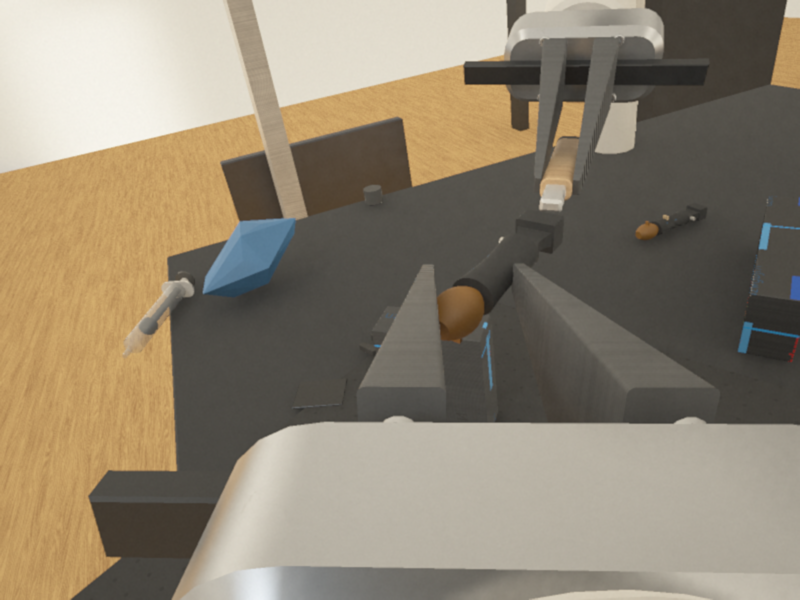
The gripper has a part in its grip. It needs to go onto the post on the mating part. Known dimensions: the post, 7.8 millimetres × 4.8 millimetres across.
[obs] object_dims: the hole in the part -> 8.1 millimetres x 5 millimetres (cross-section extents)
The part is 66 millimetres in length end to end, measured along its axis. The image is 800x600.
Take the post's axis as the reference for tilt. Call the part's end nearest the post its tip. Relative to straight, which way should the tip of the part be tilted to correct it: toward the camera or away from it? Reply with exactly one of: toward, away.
away

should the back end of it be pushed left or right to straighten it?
right

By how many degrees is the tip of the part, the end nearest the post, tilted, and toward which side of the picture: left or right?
15° to the right

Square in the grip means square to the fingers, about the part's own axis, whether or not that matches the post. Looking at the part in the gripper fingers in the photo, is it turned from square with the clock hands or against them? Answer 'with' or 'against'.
against

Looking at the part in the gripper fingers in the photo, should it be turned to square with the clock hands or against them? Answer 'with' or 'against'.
with
